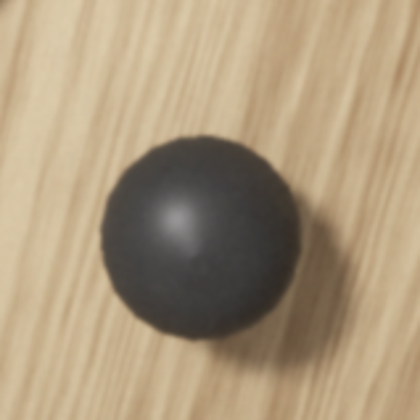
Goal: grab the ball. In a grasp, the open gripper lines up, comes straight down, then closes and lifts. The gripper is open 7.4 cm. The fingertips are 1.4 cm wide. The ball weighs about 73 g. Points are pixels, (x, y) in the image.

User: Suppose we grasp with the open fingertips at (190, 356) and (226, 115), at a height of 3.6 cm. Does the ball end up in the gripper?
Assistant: Yes
